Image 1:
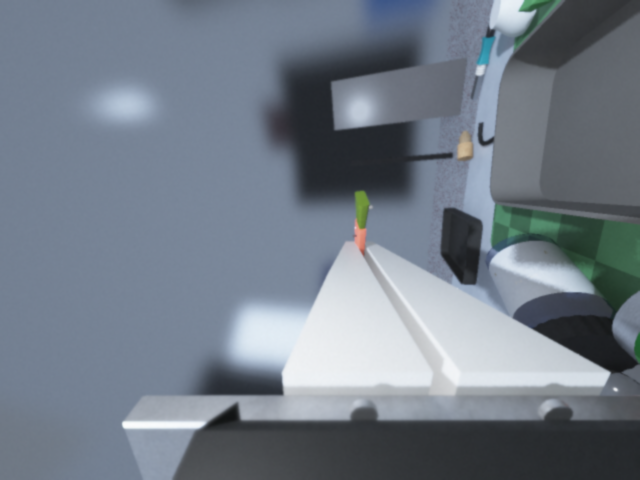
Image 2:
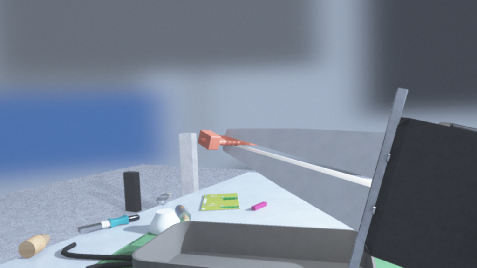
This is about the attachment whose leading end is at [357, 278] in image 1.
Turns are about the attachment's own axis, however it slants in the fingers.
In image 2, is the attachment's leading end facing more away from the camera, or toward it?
Toward
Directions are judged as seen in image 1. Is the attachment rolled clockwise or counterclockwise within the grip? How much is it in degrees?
6° counterclockwise
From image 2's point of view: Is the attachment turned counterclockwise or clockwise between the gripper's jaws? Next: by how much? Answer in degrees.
6° clockwise
